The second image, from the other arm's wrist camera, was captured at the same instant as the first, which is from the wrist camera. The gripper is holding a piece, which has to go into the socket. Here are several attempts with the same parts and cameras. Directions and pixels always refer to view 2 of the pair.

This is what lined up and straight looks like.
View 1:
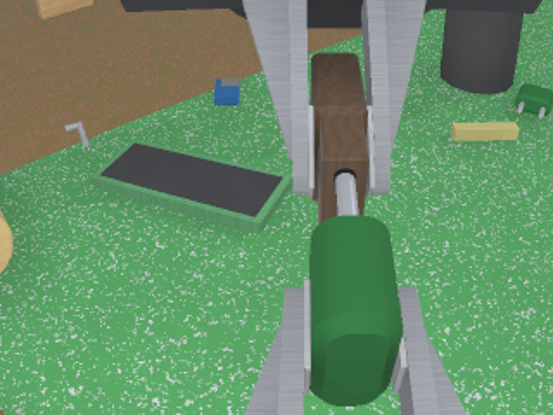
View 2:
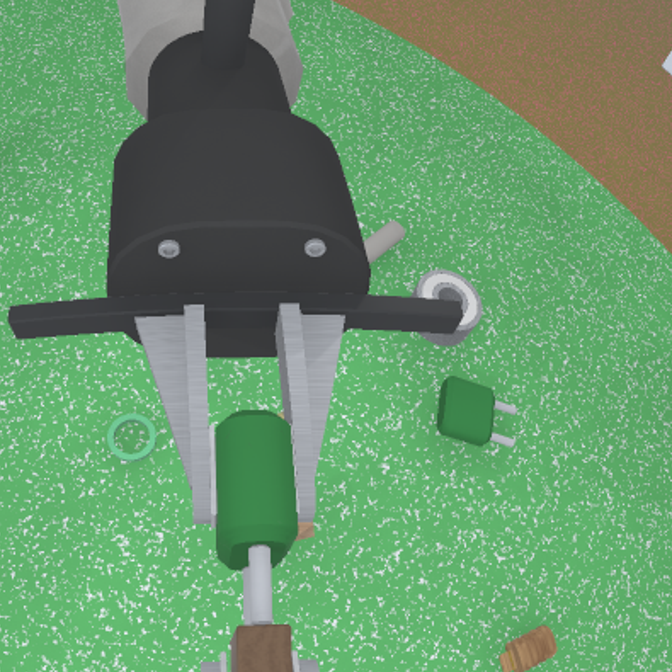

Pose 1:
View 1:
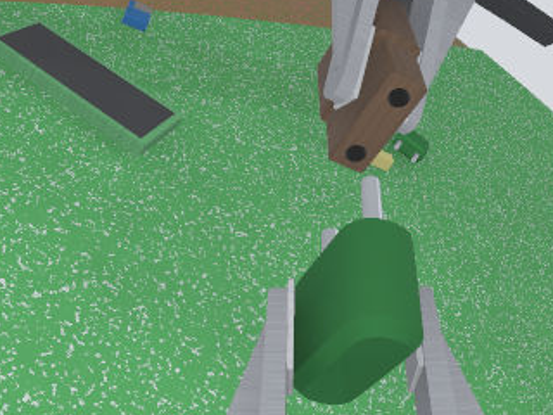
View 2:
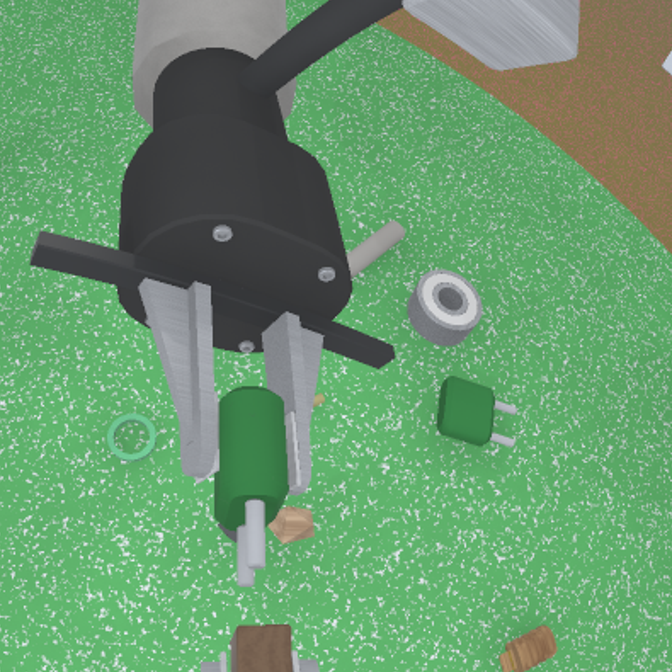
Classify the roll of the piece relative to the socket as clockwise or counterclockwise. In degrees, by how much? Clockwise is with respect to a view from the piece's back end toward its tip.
Counterclockwise, 3.0°

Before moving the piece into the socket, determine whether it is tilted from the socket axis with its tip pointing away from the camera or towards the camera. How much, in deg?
Towards, 1.8°
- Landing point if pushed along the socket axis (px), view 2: (251, 639)

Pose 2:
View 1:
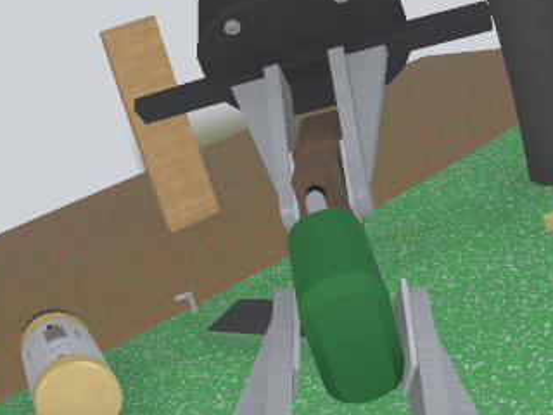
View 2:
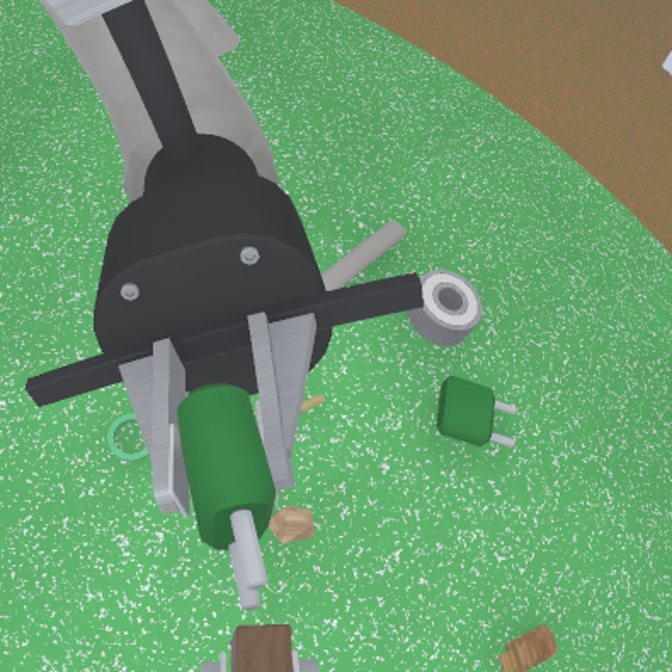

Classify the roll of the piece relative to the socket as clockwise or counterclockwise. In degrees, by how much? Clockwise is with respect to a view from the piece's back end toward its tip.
Clockwise, 0.7°

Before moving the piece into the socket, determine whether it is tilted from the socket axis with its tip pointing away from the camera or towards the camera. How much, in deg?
Towards, 3.2°
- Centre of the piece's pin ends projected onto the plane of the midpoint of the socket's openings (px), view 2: (255, 631)

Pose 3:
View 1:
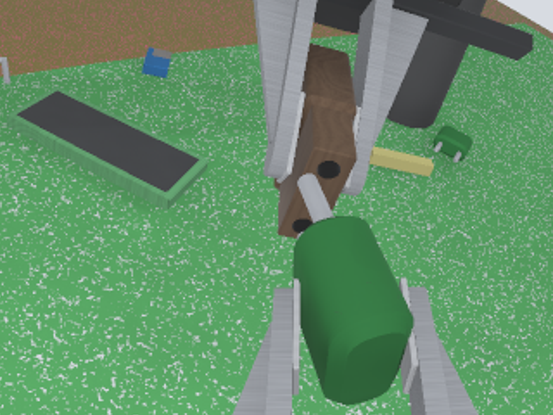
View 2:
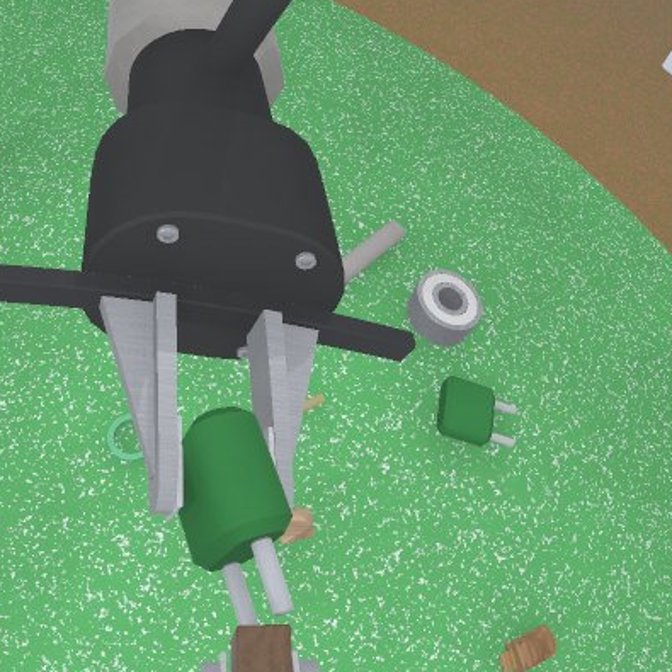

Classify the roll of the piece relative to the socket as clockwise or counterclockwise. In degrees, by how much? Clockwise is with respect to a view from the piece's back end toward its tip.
Counterclockwise, 17.1°

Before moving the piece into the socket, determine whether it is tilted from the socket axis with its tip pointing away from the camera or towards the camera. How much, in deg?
Away, 3.8°
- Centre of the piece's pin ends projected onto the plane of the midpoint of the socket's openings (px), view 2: (266, 633)

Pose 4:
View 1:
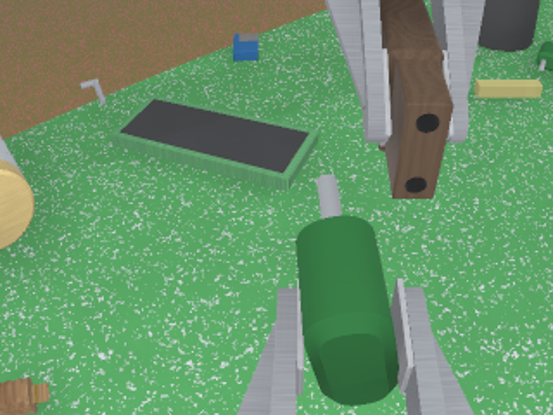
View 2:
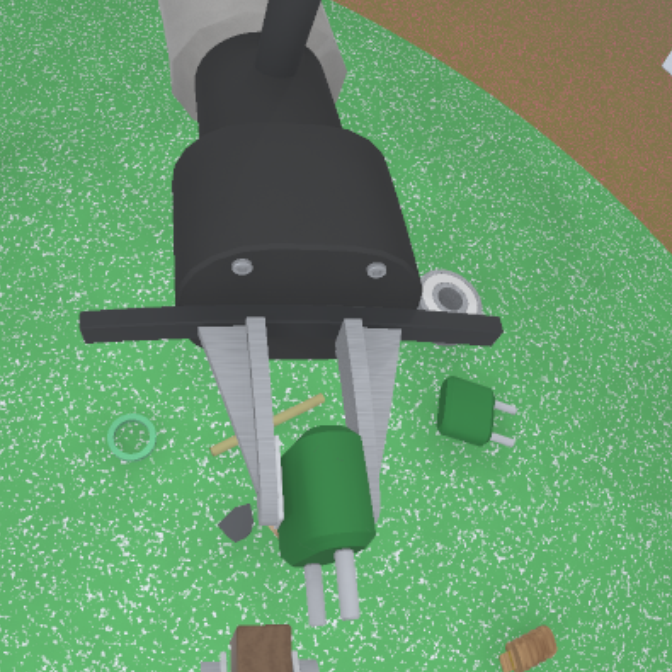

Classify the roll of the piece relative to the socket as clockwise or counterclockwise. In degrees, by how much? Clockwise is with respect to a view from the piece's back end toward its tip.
Counterclockwise, 11.8°

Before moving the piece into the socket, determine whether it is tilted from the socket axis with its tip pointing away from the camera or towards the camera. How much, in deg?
Away, 4.3°
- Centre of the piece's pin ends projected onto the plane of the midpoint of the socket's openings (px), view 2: (333, 637)
